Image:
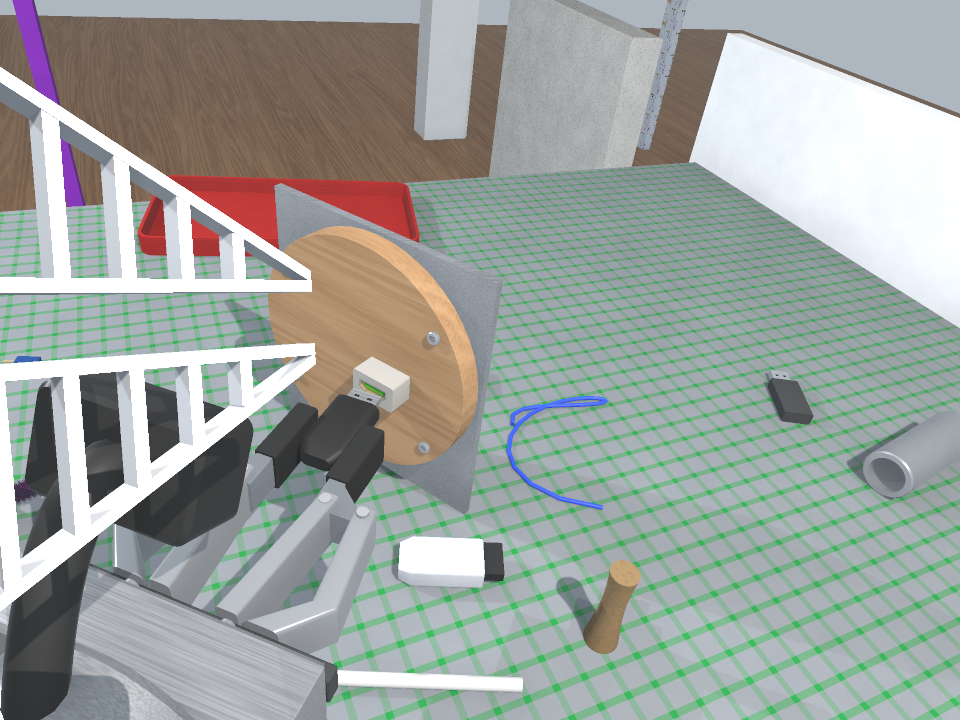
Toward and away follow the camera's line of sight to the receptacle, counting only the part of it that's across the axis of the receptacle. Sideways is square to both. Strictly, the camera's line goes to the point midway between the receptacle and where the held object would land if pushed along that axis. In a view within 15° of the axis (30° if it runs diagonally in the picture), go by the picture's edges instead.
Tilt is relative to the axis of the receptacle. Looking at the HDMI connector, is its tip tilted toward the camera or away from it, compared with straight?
away
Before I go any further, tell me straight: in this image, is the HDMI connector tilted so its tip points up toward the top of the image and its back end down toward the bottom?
Yes
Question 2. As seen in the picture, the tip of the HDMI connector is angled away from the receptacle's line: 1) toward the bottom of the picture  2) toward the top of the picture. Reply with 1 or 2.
2
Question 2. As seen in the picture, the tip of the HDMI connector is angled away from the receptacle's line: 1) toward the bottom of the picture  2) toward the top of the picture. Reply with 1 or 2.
2
